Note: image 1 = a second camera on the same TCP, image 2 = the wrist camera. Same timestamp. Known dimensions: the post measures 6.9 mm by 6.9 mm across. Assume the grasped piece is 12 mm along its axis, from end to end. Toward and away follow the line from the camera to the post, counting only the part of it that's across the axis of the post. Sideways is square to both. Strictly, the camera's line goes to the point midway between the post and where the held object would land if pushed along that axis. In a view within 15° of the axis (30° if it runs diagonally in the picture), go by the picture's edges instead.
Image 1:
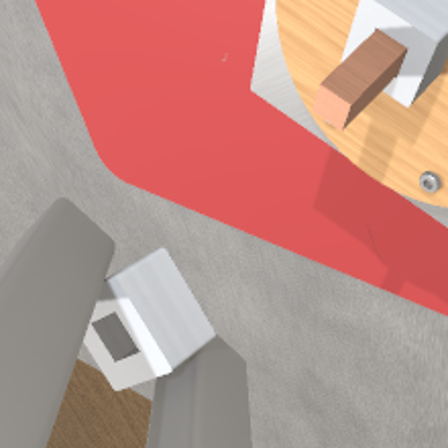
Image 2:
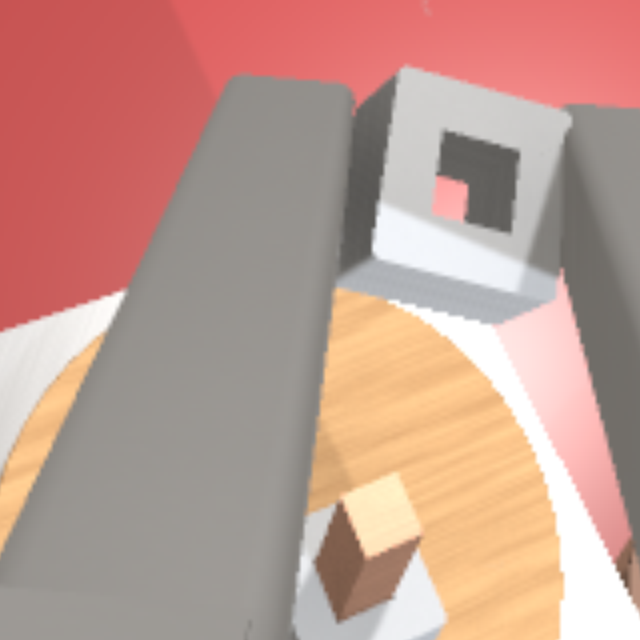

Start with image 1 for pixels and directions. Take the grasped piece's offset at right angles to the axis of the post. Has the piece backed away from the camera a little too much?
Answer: Yes
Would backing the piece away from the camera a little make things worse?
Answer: Yes
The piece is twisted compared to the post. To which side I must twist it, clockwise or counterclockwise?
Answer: Counterclockwise
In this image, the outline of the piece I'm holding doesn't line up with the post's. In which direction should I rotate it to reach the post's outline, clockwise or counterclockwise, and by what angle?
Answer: Counterclockwise, 29.8°.
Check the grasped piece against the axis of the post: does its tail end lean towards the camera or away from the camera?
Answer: towards
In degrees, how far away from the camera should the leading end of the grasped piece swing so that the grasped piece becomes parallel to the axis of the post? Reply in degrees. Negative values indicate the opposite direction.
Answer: -17.0
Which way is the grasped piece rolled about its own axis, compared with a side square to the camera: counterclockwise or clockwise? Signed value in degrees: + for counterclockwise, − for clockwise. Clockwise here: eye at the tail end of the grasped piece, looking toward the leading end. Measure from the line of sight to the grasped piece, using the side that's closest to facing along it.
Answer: -6.2
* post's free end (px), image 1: (331, 108)
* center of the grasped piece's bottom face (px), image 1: (162, 304)
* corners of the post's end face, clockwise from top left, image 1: (319, 83), (351, 105), (341, 131), (312, 110)
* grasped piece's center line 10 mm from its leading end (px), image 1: (122, 332)
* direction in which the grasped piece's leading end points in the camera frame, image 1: [0.57, -0.50, 0.65]
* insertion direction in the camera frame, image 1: [0.61, -0.69, 0.39]
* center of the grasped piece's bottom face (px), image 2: (427, 213)
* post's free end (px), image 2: (382, 514)
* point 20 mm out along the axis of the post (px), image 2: (417, 434)
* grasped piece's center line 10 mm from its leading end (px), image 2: (469, 186)
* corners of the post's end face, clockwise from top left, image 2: (340, 495), (396, 472), (423, 533), (366, 558)
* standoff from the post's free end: 47.0 mm
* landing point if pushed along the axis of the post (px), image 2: (344, 434)
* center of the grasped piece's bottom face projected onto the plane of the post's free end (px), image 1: (321, 143)
